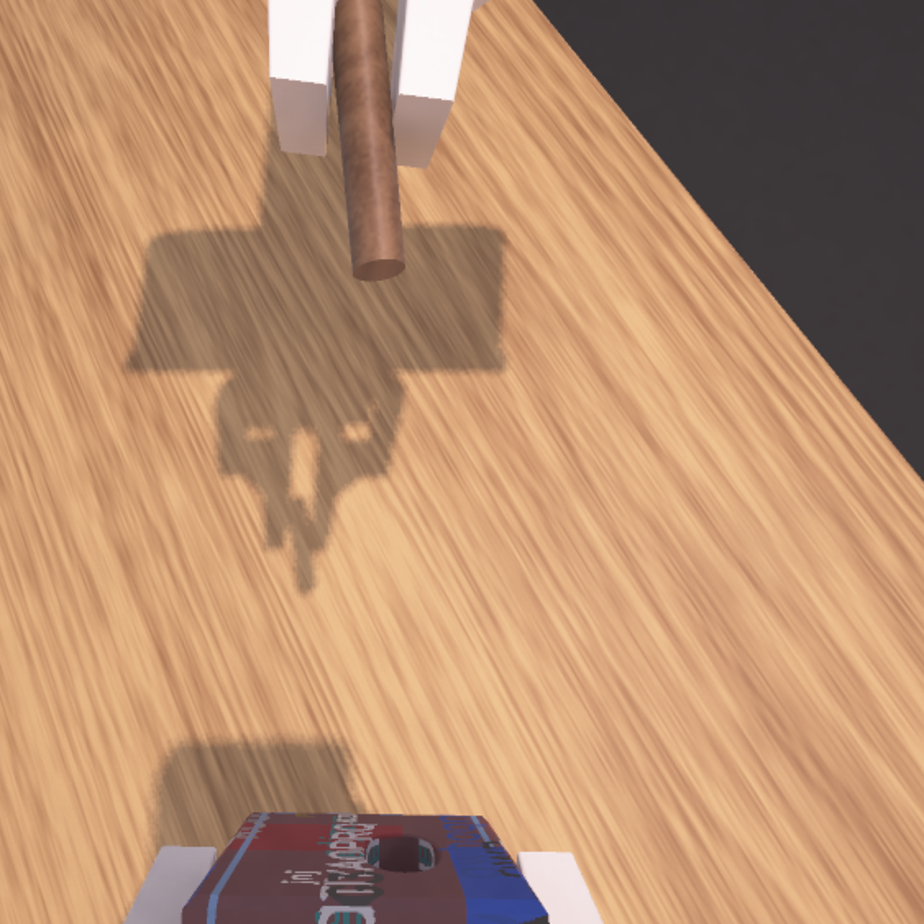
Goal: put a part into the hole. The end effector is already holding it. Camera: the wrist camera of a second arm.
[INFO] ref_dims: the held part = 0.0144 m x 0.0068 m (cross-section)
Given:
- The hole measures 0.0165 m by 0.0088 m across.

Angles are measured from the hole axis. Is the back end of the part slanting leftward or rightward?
It slants leftward.
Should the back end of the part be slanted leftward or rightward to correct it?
It should be slanted rightward.
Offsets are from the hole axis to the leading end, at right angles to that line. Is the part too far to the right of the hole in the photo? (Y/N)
N
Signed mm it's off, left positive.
3.8 mm
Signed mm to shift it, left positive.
-3.8 mm
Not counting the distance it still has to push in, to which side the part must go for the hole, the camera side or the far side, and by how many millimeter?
To the far side, 4.5 mm.
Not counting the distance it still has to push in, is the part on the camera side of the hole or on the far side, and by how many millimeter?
On the camera side, 4.5 mm.
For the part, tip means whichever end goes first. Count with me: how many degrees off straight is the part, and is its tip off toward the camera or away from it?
17 degrees, away from the camera.
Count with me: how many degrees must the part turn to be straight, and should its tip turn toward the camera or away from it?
17 degrees, toward the camera.
